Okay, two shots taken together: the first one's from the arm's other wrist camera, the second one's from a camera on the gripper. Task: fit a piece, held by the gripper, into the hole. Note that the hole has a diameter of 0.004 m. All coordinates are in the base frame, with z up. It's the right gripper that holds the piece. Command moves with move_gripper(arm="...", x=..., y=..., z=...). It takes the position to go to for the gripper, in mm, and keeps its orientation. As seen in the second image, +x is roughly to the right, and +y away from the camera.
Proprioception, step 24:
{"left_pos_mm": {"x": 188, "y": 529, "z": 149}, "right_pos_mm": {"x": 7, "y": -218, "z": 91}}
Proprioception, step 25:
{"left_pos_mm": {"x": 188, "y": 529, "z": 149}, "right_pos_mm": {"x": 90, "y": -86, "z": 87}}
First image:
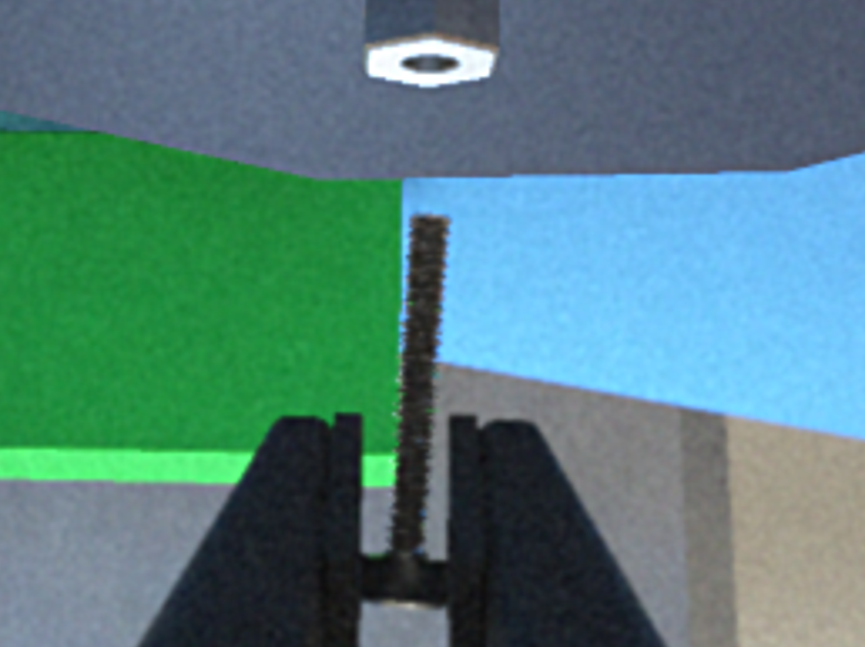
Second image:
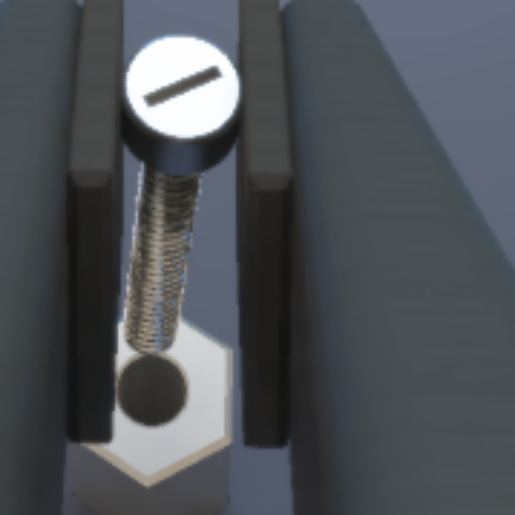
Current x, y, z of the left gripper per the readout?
{"x": 188, "y": 529, "z": 149}
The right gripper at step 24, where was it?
{"x": 7, "y": -218, "z": 91}
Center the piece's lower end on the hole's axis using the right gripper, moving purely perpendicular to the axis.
move_gripper(arm="right", x=90, y=-85, z=87)
